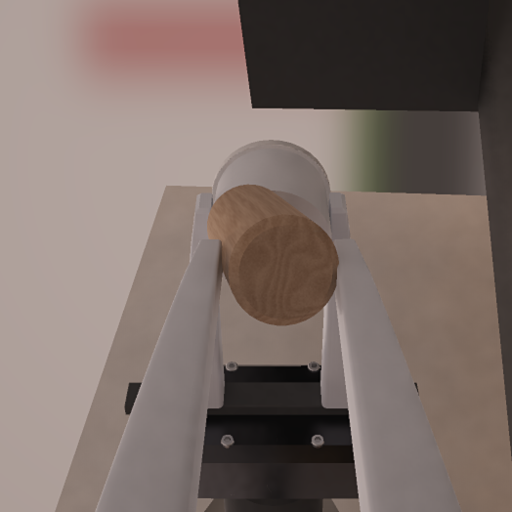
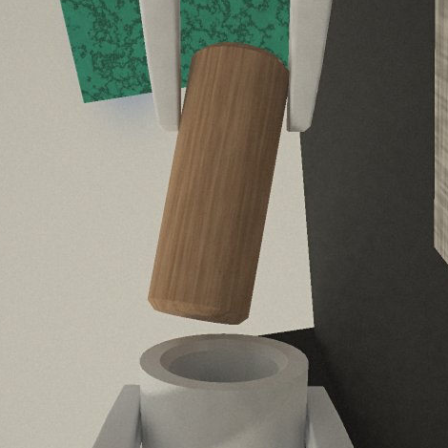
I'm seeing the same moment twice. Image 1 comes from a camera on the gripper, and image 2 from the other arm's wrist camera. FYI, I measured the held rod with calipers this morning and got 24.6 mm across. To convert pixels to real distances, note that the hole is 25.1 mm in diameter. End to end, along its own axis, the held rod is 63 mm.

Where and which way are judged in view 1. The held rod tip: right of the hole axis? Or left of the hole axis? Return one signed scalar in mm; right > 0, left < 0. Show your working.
Leading end at (247, 224), hole at (270, 245)
Gap along the axis ≈ 6.6 mm
Pushed straight in, it lands at (248, 213)
Its miss has a component of 23.1 px left
Scale that way ≈ 3.26 px/mm
Offset = 23.1 / 3.26 = 7.1 mm
Answer: -7.1
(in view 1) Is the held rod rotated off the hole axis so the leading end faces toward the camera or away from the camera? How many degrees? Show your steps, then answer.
Leading end at (247, 224)
50 mm back along its center line: (275, 259)
If it were straight, that would be at (241, 331)
The difference has a component of 62.8 px toward the camera
At about 3.53 px/mm, that's 62.8 / 3.53 = 17.8 mm
Its rear end leans asin(17.8 / 50) = 21° that way, so its leading end points away from the camera
Answer: away, 21°
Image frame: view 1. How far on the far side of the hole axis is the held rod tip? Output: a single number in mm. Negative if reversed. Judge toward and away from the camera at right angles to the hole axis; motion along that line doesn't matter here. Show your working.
View 1: leading end at (247, 224), hole at (270, 245)
View 2: leading end at (196, 317), hole at (223, 359)
Let g be the gap along the axis, d the offset away from view 1's camera, and s the offset to the right in view 1
s ≈ -7.1 mm
In view 1 it looks -5.9 mm out along the axis: 0.52 g + 0.85 d + 0.02 s = -5.9
In view 2 it looks 10.0 mm out along the axis: 0.94 g - 0.34 d - 0.01 s = 10.0
Solving: g = 6.6 mm, d = -10.8 mm
Answer: -10.8
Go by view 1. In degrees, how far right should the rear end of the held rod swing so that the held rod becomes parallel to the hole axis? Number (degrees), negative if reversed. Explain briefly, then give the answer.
Leading end at (247, 224)
50 mm back along its center line: (275, 259)
If it were straight, that would be at (241, 331)
The difference has a component of 32.2 px right
At about 4.26 px/mm, that's 32.2 / 4.26 = 7.6 mm
Its rear end leans asin(7.6 / 50) = 9° that way, so its leading end points left
Answer: -9
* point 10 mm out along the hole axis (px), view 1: (270, 262)
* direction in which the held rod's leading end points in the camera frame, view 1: [-0.16, -0.08, 0.98]
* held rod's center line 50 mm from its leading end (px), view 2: (232, 114)
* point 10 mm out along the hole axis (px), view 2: (224, 316)
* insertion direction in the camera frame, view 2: [0.00, 0.96, 0.29]
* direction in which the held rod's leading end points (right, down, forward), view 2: [-0.17, 0.98, -0.06]
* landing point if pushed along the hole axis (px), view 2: (196, 343)
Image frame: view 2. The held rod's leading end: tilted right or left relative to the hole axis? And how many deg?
left, 10°
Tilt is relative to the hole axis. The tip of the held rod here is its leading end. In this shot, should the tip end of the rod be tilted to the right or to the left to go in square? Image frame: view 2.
It should be tilted to the right.
